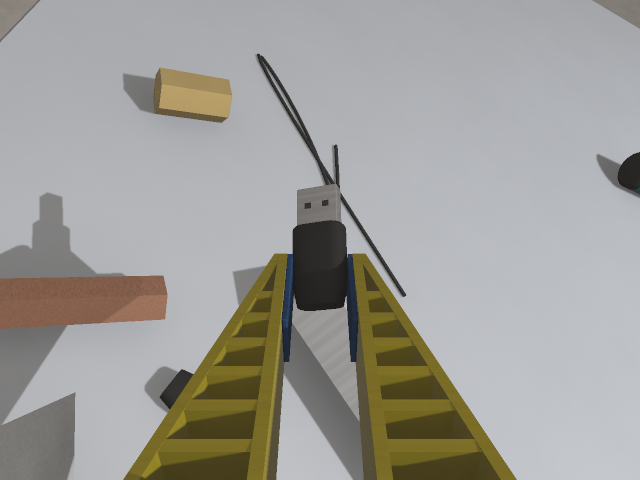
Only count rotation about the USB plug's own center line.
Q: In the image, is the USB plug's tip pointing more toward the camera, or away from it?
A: Away
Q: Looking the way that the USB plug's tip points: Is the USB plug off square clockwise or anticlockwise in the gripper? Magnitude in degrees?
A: Anticlockwise, 19°
